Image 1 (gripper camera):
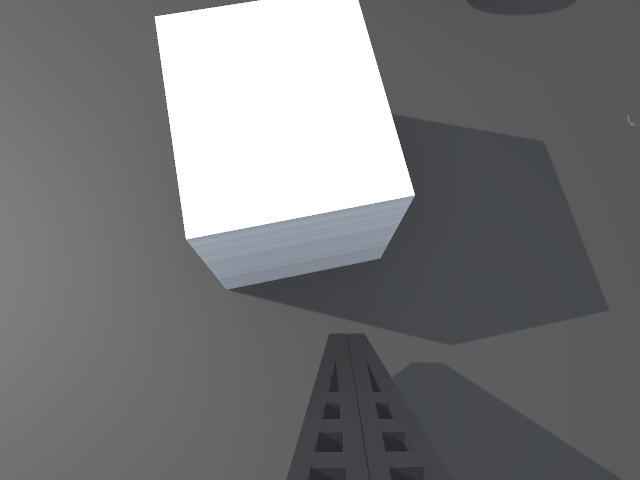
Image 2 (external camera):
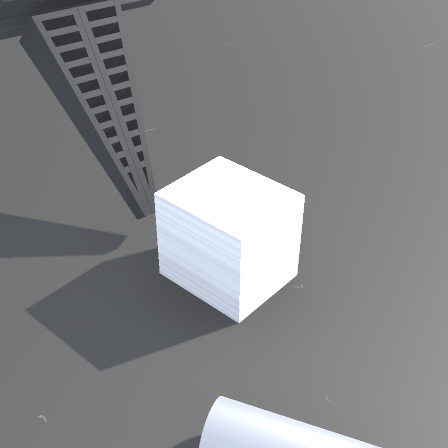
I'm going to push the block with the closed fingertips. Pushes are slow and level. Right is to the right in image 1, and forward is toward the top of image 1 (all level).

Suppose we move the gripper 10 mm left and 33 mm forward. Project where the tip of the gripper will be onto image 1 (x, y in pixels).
[309, 232]

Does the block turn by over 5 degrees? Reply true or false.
false

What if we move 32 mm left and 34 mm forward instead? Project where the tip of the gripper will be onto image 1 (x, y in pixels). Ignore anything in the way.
[230, 228]

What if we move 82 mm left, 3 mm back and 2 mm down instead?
[27, 367]

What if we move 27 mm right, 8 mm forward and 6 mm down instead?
[439, 325]

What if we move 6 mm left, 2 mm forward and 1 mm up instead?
[324, 347]
